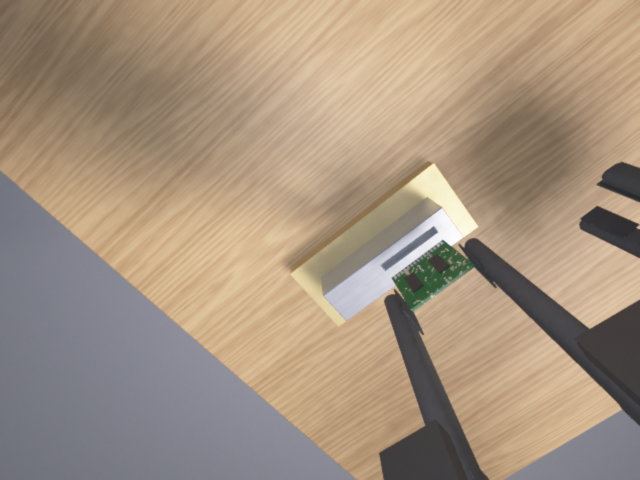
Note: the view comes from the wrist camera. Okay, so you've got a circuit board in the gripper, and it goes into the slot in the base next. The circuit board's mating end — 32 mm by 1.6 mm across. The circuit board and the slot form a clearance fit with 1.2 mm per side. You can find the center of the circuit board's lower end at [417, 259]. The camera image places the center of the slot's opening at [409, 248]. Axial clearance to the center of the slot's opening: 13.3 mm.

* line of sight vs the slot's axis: 25.3°
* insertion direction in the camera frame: [-0.03, -0.32, 0.95]
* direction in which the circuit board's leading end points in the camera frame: [-0.07, -0.32, 0.95]
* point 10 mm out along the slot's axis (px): [414, 255]
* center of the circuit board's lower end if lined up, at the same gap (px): [416, 258]
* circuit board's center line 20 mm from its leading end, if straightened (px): [429, 276]
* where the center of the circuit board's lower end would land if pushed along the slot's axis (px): [410, 250]
